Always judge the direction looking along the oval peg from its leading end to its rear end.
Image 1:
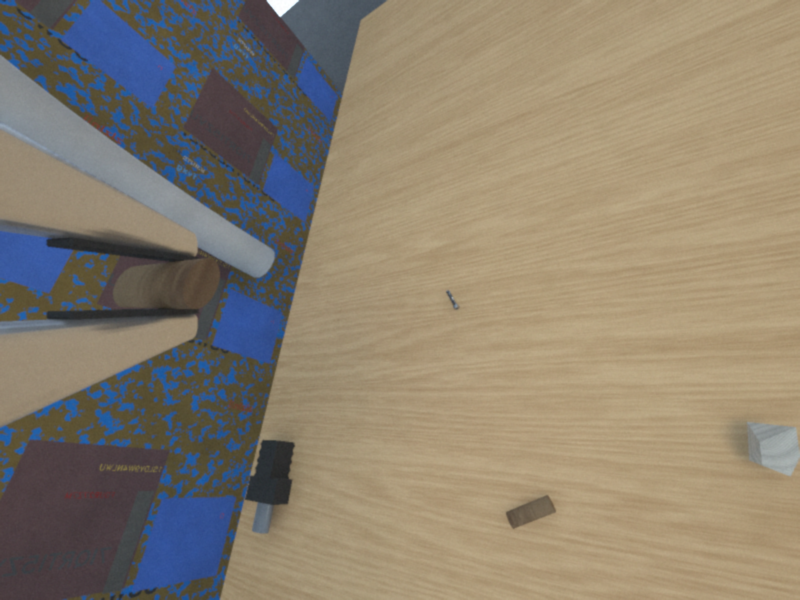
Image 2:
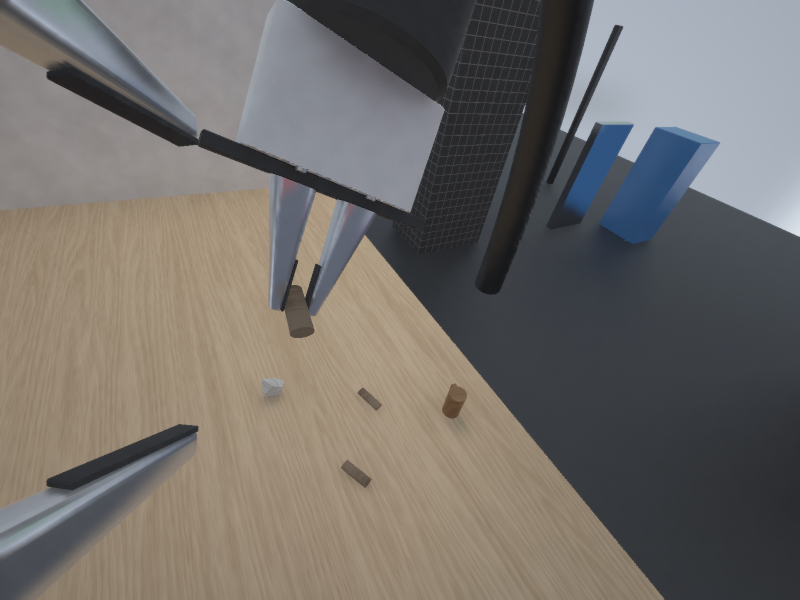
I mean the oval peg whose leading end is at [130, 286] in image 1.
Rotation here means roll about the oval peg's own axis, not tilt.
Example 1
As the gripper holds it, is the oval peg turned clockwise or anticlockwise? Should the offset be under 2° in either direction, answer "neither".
Anticlockwise

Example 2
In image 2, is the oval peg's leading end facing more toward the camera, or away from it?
Toward
